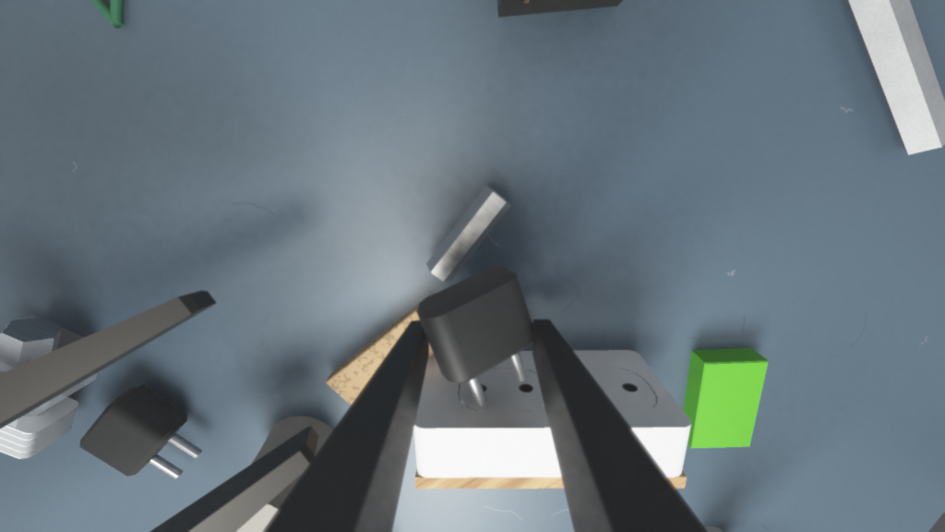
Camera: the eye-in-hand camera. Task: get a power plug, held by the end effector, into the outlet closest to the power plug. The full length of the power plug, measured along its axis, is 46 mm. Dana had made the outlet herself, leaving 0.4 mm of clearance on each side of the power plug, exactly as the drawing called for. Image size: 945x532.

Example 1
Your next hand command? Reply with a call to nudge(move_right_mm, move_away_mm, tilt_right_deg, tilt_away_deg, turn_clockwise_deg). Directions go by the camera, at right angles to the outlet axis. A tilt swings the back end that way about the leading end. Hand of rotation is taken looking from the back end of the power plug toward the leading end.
nudge(0.0, 6.3, 17, 0, 27)
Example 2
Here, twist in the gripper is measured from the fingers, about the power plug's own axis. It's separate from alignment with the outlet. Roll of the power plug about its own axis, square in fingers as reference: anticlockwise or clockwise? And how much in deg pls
Anticlockwise, 27°
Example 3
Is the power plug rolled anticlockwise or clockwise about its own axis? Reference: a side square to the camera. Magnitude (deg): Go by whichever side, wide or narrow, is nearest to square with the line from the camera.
Anticlockwise, 18°
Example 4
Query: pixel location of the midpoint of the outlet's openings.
(502, 388)
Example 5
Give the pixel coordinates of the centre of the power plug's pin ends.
(502, 391)
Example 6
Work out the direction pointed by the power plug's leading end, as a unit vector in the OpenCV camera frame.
[0.32, 0.91, 0.27]
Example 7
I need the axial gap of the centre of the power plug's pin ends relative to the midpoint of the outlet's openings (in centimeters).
0.31 cm
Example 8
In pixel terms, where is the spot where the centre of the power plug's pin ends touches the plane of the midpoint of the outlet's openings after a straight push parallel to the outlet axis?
(502, 398)
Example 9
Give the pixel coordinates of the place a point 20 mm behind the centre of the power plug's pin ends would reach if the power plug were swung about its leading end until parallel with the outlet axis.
(503, 346)
